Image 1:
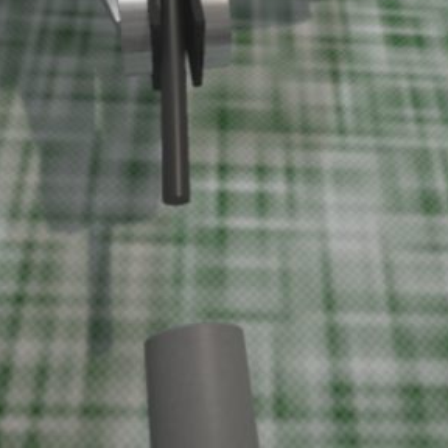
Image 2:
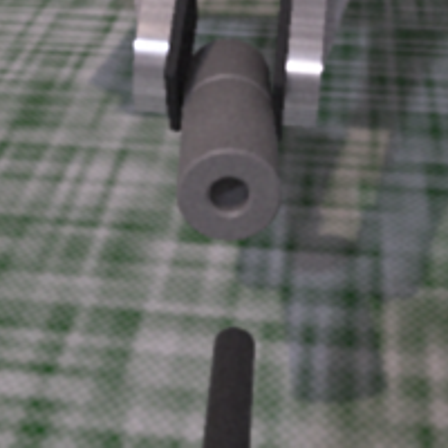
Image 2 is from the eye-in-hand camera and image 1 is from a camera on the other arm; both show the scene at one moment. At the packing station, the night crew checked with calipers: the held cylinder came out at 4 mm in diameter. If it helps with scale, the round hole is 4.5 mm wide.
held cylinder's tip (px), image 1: [176, 201]
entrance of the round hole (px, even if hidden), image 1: [193, 334]
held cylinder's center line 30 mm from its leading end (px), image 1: [172, 24]
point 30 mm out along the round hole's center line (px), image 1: [172, 119]
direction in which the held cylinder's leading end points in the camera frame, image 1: [0.06, 0.87, -0.50]
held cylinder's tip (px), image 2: [234, 345]
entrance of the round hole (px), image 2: [229, 197]
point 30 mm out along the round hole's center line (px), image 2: [231, 400]
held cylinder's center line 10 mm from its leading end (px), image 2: [228, 422]
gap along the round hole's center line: 19.0 mm
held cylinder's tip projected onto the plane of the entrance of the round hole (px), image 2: [232, 226]
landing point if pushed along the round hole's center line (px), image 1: [189, 342]
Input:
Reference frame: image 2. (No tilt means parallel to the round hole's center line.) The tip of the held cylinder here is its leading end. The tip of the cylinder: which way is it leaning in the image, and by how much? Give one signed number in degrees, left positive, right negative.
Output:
-4°
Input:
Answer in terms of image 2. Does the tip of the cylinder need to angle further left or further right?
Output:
Further left
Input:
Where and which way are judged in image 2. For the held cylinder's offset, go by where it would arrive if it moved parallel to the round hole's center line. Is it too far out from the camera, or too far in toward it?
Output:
Too far out from the camera, 3.9 mm.
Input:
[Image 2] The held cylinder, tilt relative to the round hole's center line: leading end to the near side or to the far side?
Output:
far side
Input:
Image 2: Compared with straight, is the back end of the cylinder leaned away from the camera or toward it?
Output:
Toward the camera
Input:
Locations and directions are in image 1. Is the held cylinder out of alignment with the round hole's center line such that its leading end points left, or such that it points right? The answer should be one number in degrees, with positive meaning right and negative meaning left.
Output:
-4
